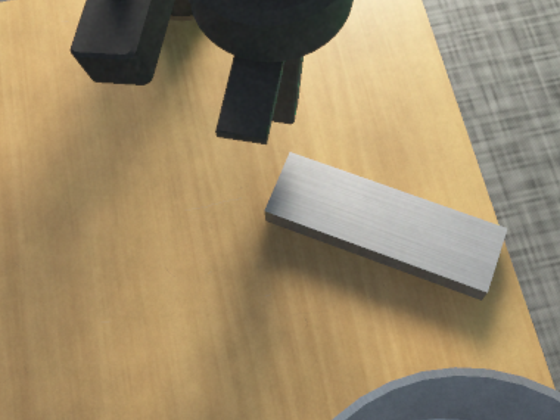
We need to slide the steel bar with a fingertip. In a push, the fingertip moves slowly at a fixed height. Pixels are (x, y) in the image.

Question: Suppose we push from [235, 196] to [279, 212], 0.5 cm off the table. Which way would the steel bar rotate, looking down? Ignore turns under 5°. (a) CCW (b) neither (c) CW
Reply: b
